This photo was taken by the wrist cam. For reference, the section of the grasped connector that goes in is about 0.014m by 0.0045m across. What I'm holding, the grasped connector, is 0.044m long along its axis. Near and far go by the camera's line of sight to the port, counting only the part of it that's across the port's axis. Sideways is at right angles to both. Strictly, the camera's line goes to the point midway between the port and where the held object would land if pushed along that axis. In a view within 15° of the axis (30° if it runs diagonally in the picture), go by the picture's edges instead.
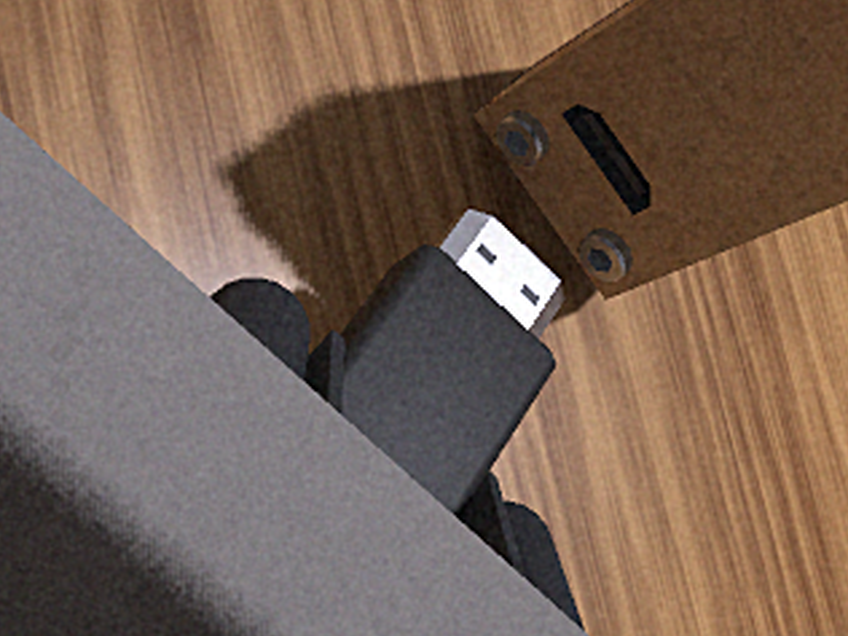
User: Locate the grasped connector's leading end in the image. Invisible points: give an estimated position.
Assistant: (515, 254)
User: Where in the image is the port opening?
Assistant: (611, 157)
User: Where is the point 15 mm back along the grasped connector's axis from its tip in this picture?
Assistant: (445, 354)
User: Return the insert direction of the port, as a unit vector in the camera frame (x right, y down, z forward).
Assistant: [0.63, -0.56, 0.54]
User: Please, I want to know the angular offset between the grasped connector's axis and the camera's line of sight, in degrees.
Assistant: 53
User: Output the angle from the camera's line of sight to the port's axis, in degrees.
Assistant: 45
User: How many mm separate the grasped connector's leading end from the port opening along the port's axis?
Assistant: 22.4 mm
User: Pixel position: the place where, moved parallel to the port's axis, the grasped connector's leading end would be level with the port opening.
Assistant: (630, 150)
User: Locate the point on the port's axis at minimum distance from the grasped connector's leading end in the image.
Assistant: (497, 260)
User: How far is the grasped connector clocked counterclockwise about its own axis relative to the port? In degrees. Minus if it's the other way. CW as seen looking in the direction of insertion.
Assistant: 4
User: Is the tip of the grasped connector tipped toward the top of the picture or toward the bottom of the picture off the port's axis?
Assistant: up
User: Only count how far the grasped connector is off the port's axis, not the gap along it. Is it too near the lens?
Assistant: Yes
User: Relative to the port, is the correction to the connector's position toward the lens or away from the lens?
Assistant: Away from the lens
